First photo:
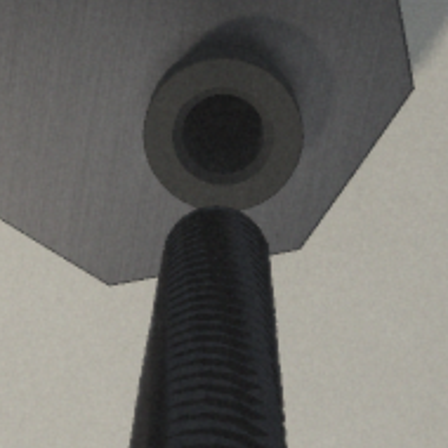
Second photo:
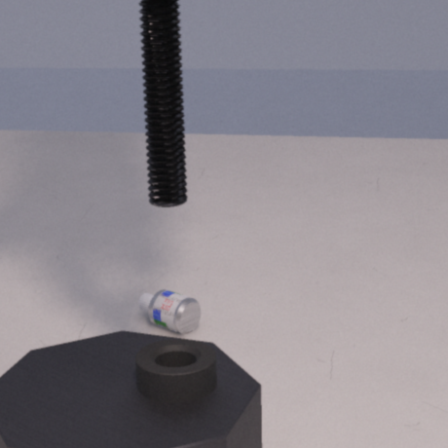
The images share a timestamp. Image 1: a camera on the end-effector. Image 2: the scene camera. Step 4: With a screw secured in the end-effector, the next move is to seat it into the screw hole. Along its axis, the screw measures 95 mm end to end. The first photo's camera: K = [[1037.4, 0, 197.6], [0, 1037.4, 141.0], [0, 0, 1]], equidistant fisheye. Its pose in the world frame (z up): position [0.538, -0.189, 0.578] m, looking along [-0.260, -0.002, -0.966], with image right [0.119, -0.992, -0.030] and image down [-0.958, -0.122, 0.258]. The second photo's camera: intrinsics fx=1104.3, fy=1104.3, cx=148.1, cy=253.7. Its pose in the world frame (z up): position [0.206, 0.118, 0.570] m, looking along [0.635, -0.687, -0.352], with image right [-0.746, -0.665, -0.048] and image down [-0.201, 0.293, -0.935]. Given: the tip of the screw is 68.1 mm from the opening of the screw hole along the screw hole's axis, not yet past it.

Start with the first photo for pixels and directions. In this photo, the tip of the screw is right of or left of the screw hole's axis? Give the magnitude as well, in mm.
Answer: Left, 0.6 mm

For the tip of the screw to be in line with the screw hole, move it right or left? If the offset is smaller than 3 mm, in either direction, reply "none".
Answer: none

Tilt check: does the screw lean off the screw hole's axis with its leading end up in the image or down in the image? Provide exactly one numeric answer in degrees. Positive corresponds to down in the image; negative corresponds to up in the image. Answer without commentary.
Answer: 0.0
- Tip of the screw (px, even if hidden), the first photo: [216, 253]
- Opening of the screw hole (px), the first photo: [223, 136]
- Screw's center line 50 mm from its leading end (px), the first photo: [209, 426]
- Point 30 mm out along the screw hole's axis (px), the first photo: [222, 178]
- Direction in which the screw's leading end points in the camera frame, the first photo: [0.03, -0.26, 0.97]
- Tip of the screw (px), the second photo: [168, 201]
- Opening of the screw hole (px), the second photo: [175, 355]
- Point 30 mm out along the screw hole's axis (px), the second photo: [172, 289]
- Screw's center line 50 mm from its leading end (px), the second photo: [162, 76]
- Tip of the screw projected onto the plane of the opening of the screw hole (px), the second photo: [174, 356]
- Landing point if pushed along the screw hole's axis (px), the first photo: [220, 136]
